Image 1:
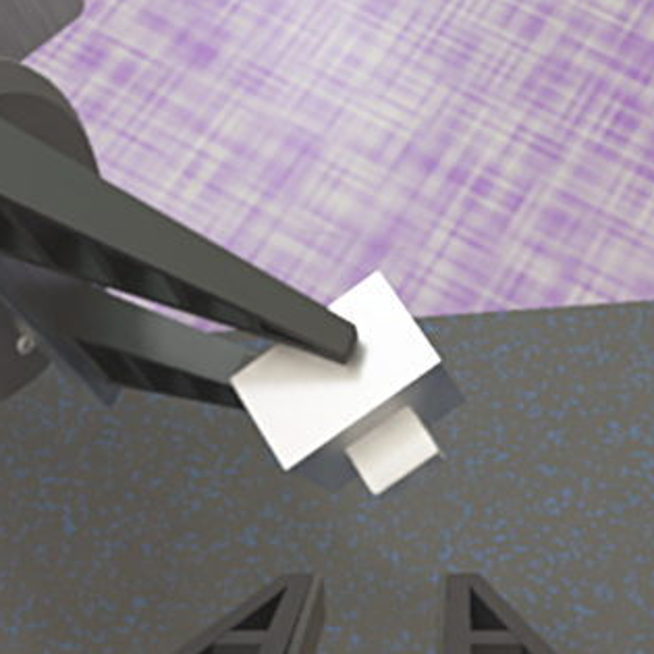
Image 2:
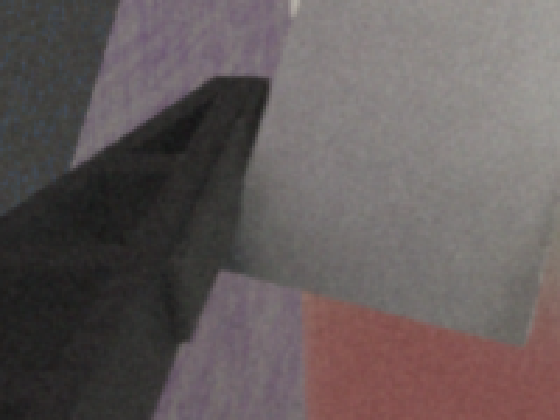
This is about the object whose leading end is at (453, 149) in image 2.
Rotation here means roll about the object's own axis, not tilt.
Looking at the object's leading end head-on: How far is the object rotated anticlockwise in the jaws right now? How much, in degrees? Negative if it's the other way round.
14
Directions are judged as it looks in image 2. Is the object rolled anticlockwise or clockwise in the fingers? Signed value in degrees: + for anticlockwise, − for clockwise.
-14
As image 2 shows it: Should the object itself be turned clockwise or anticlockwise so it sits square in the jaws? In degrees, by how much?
14° anticlockwise
